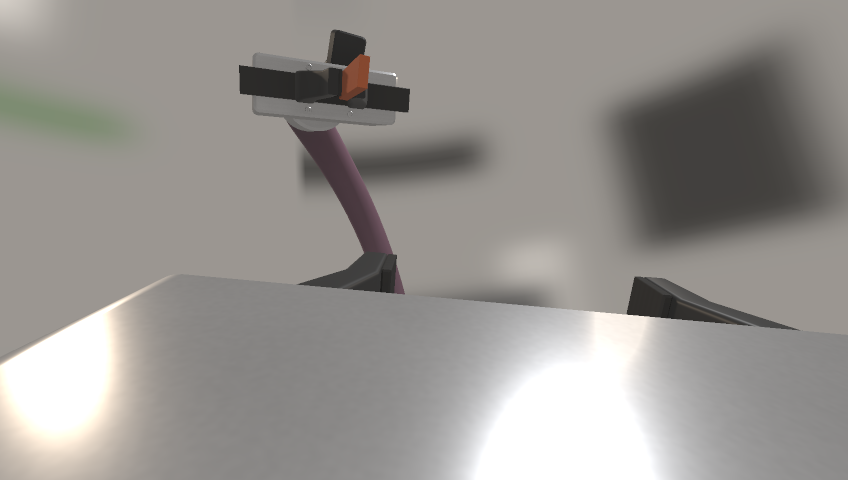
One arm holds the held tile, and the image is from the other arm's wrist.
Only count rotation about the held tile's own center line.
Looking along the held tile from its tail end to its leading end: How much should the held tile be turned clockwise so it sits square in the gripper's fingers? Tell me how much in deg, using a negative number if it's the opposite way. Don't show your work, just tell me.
4
